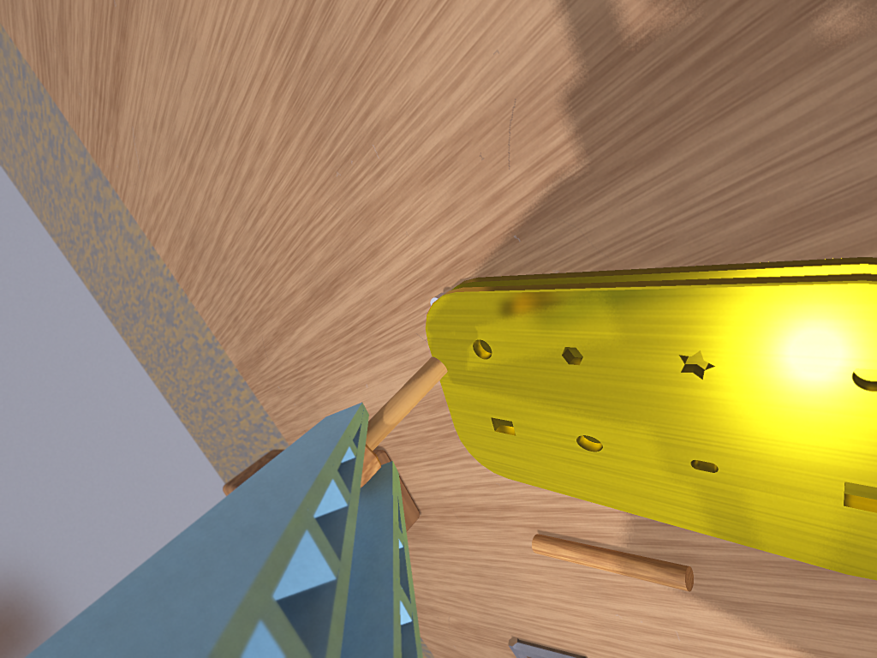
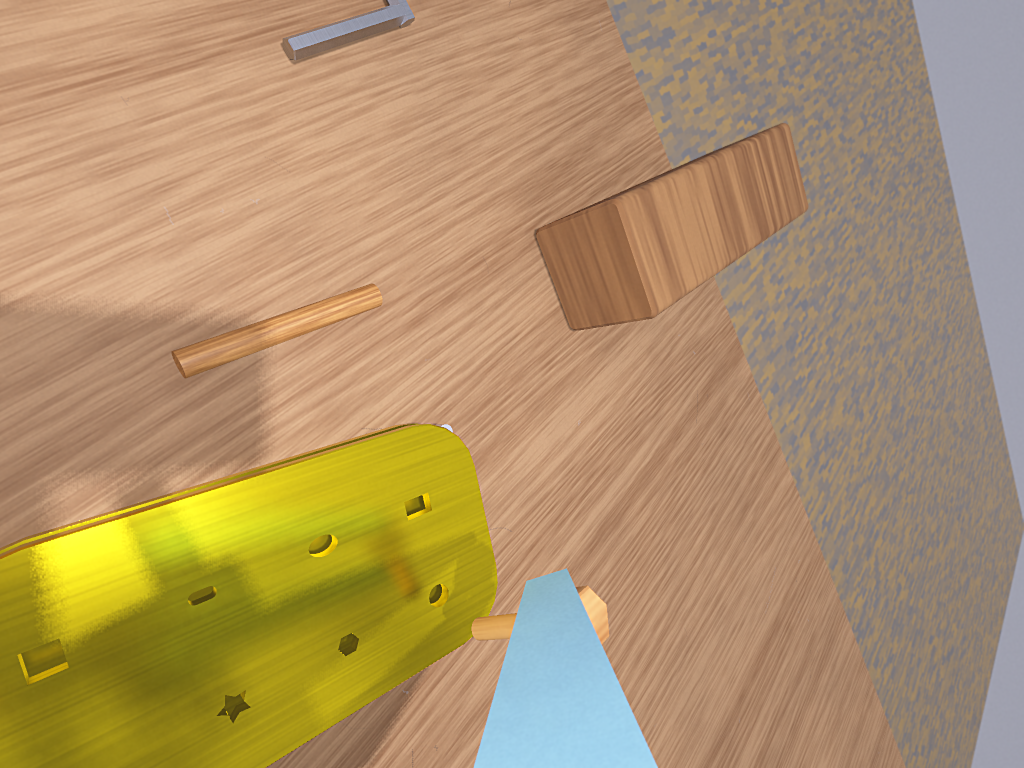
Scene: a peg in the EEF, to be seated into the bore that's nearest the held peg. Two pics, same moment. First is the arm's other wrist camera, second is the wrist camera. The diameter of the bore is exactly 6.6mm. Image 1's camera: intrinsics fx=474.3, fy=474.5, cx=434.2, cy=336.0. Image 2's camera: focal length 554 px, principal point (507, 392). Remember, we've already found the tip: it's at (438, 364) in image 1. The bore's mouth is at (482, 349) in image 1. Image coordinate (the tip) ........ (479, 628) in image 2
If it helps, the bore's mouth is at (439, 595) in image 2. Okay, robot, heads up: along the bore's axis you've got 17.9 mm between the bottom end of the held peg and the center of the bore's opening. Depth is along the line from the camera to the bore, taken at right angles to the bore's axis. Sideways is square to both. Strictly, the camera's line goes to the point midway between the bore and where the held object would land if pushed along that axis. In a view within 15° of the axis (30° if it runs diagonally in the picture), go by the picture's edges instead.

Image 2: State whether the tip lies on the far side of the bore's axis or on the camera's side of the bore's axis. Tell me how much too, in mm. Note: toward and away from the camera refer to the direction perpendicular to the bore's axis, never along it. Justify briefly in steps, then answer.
Image 2: tip at (479, 628), bore at (439, 595)
Image 1: tip at (438, 364), bore at (482, 349)
Let g be the gap along the axis, d the offset away from image 2's camera, and s the offset downward in image 2
s ≈ 2.7 mm
In image 2 it looks 13.7 mm out along the axis: 0.58 g + 0.82 d - 0.01 s = 13.7
In image 1 it looks -4.5 mm across the axis (down is positive): -0.99 d - 0.12 s = -4.5
Solving: g = 17.7 mm, d = 4.2 mm
Answer: 4.2 mm to the far side
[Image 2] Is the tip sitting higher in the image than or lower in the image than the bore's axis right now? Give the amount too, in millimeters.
2.7 mm lower
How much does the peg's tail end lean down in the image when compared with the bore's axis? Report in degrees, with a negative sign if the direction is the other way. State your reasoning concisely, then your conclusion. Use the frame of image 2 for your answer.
Tip at (479, 628)
30 mm back along its center line: (564, 621)
If it were straight, that would be at (556, 670)
The difference has a component of 47.4 px up in the image
At about 4.68 px/mm, that's 47.4 / 4.68 = 10.1 mm
Its tail end leans asin(10.1 / 30) = 20° that way, so its tip points down in the image
Answer: -20
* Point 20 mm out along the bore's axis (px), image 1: (441, 385)
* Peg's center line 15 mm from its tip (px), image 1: (400, 405)
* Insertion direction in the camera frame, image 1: [0.61, -0.45, 0.65]
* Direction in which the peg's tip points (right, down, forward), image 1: [0.66, -0.65, 0.37]
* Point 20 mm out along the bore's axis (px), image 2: (478, 615)
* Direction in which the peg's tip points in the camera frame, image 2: [-0.69, 0.33, 0.65]
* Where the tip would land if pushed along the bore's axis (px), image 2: (444, 609)
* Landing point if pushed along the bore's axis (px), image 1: (475, 334)
